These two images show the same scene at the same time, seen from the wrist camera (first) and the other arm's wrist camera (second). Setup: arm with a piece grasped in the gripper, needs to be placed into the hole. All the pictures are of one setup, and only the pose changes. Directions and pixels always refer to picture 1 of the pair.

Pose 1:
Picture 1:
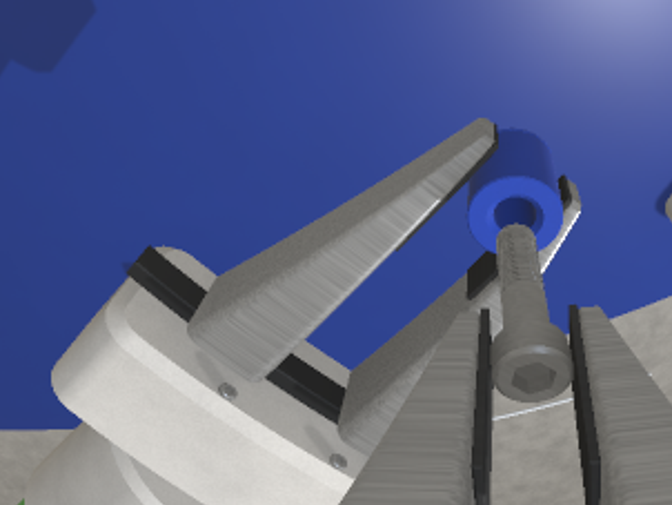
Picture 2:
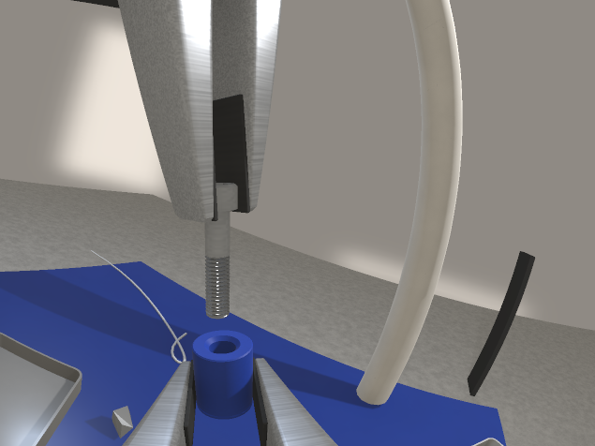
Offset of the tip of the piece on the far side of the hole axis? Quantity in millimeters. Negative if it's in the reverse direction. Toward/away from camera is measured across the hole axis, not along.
-1.5
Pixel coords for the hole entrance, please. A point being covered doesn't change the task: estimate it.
[515, 218]
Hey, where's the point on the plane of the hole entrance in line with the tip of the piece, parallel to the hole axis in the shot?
[513, 212]

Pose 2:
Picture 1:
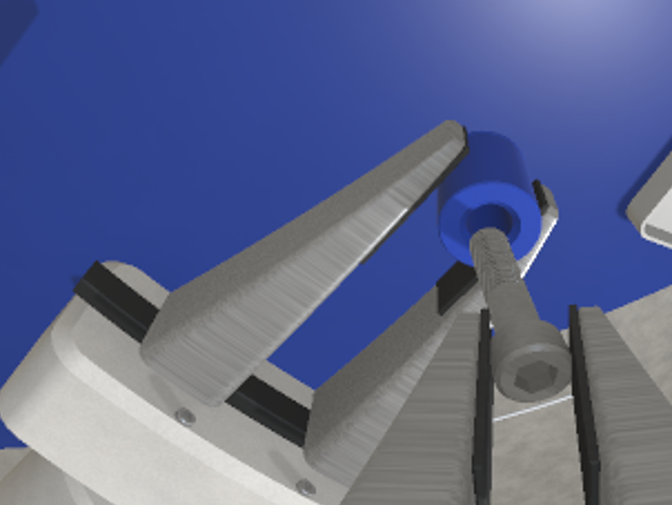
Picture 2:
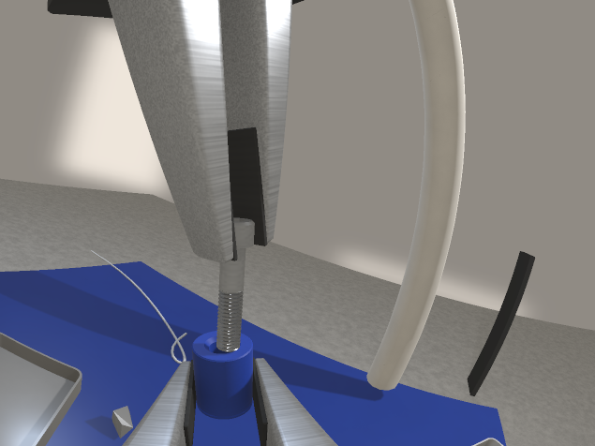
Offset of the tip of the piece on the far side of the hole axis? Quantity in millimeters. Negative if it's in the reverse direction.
+3.4
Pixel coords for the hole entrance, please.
[490, 227]
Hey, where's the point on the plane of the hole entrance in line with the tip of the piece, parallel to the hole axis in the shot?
[488, 241]

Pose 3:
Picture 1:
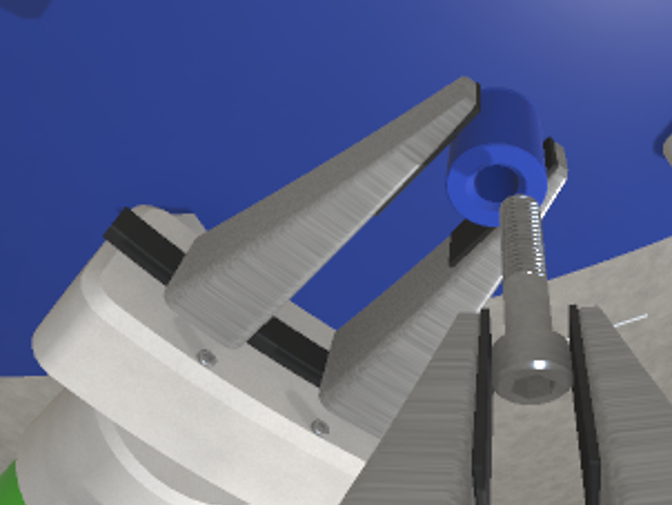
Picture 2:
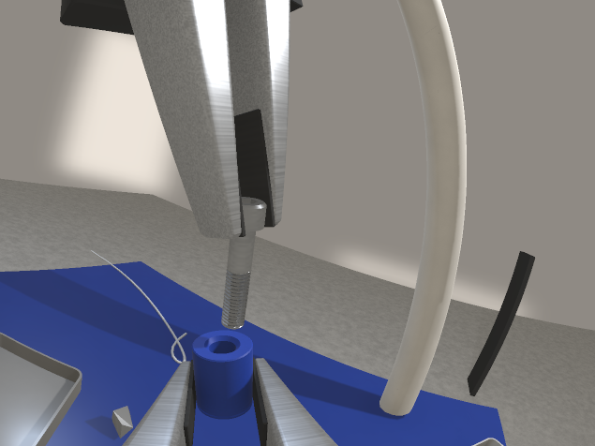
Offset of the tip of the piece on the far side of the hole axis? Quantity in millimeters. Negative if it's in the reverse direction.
+0.7
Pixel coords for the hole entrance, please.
[496, 187]
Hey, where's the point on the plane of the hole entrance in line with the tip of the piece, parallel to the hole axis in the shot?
[518, 189]

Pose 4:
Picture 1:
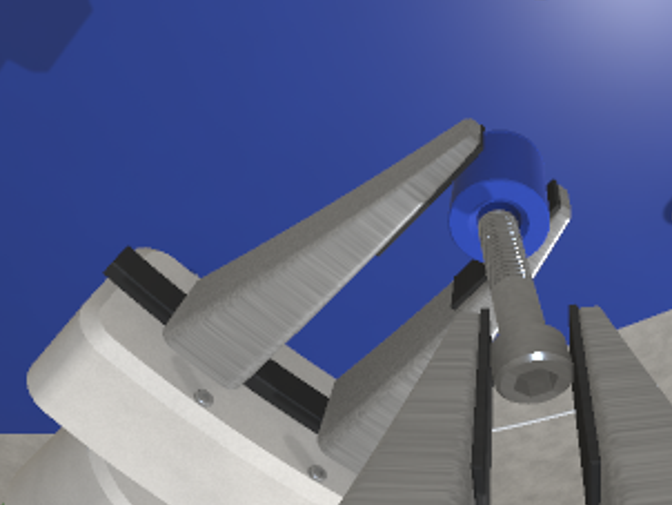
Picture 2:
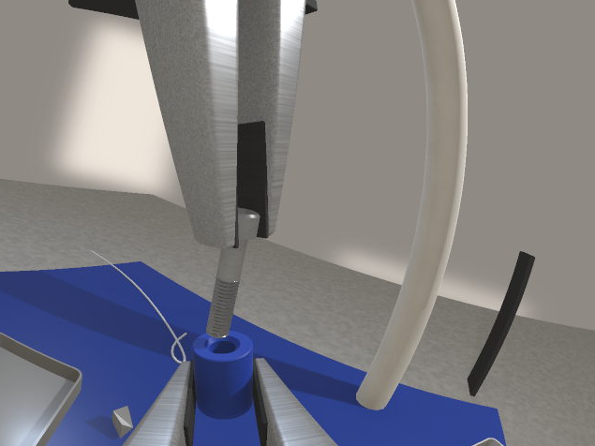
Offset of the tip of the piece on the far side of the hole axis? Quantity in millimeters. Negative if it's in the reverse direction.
-2.1
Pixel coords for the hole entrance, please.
[498, 224]
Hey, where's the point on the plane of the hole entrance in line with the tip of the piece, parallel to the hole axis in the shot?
[497, 215]

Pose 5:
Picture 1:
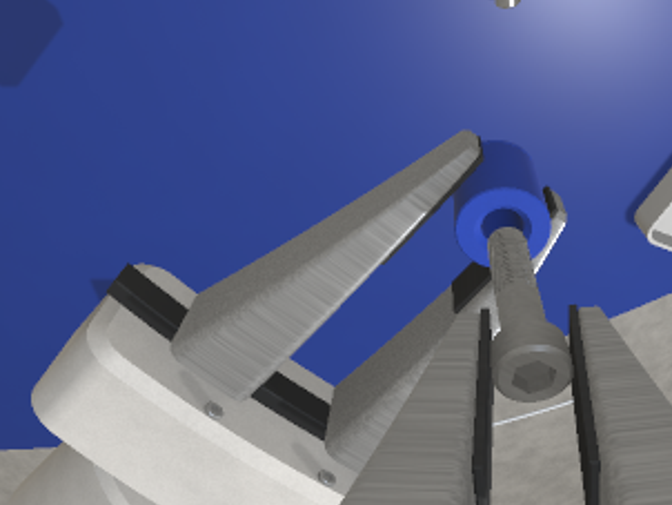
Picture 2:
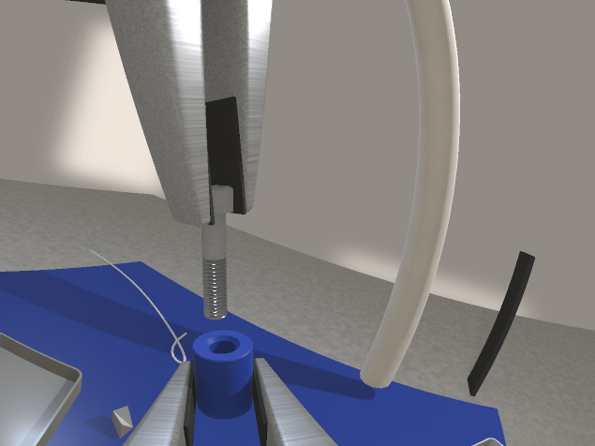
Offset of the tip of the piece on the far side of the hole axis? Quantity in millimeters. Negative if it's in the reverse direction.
-2.8
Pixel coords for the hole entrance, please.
[503, 229]
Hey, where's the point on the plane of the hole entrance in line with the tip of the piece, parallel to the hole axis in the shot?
[502, 218]
